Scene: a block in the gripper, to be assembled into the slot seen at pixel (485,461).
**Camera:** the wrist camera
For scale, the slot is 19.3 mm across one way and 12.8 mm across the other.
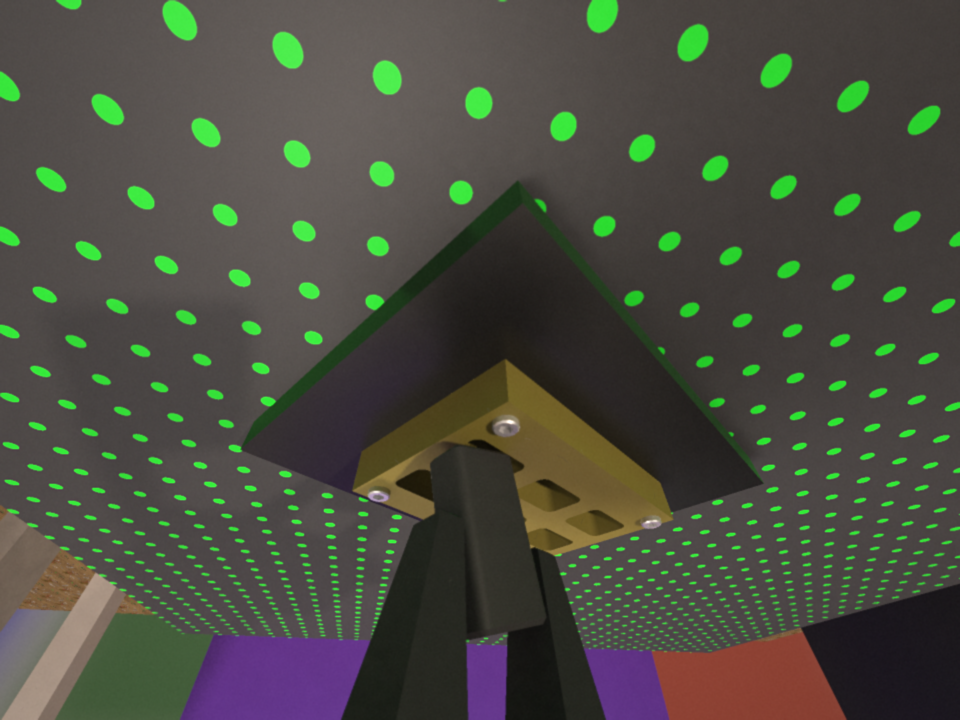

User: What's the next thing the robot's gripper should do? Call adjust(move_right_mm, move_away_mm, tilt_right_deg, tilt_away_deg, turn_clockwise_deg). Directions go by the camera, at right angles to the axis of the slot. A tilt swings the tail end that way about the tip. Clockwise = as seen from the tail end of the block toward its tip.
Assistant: adjust(3.8, 5.9, -9, -10, 5)
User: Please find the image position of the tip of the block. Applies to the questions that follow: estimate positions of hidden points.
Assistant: (470, 456)
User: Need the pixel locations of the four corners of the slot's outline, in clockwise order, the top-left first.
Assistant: (441, 456), (478, 436), (528, 467), (492, 483)
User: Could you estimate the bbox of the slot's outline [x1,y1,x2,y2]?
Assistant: [441, 436, 528, 483]
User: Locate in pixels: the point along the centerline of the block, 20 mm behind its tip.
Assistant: (485, 545)
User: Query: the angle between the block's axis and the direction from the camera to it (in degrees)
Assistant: 69
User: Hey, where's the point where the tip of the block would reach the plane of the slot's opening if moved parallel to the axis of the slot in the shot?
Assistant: (470, 449)
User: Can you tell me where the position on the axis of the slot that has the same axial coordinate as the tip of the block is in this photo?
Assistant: (485, 469)
